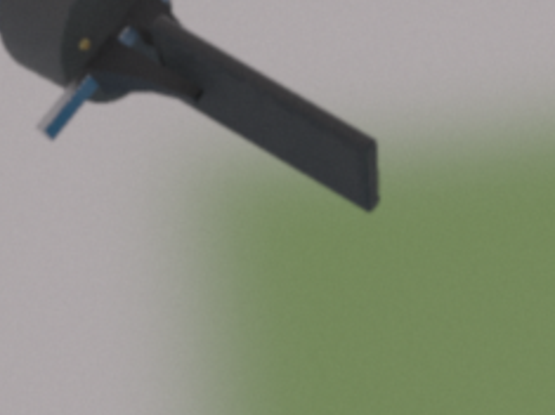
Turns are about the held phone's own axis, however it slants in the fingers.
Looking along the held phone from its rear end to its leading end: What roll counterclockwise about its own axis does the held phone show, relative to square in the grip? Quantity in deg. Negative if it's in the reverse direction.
12
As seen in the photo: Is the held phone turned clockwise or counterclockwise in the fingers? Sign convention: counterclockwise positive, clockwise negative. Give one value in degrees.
-12
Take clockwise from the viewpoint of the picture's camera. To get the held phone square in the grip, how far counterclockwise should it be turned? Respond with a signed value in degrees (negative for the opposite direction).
12
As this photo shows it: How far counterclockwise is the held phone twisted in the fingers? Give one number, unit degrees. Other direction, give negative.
-12
